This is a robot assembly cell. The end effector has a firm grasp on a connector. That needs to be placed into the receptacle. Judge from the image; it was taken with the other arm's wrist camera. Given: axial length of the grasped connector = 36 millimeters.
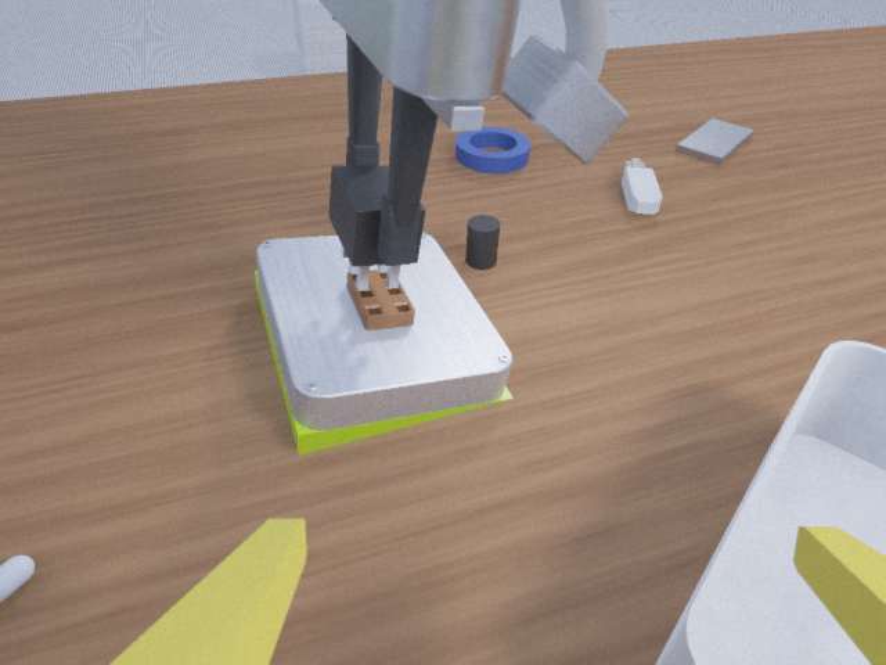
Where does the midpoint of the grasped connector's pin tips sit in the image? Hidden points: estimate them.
(368, 270)
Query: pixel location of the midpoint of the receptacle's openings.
(380, 291)
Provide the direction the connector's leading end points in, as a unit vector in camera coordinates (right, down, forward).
[-0.16, 0.79, 0.59]
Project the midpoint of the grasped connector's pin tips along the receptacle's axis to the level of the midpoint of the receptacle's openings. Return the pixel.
(366, 293)
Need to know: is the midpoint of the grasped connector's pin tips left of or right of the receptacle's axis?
left
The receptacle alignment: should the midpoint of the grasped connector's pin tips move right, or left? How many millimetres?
6 mm right
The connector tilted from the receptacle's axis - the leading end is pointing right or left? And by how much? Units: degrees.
1 degree left
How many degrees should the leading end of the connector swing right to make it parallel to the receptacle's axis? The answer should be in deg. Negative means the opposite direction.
1
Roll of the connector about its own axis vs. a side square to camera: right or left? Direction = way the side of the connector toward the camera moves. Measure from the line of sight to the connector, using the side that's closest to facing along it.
right
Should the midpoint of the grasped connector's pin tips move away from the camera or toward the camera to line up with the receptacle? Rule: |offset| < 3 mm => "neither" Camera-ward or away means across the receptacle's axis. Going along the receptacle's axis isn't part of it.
neither
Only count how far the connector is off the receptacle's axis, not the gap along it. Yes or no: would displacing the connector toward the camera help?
No
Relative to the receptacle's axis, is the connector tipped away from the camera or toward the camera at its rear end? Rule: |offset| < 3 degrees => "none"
none
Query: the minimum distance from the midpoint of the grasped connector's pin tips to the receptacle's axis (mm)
6
